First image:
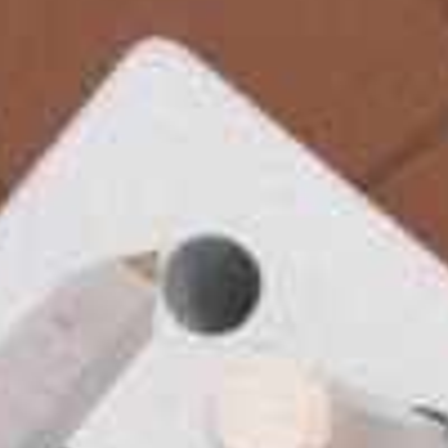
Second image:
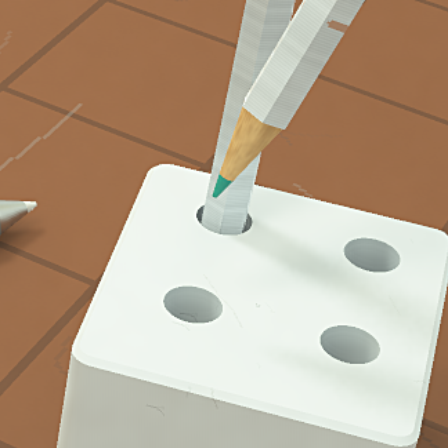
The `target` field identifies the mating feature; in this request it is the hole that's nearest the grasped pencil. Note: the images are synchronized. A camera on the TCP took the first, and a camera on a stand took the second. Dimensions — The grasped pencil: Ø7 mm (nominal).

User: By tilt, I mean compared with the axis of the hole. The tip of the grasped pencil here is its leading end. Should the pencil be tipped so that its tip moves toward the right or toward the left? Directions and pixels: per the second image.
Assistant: Its tip should move toward the right.
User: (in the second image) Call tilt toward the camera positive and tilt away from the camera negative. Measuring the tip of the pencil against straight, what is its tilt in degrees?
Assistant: +11°
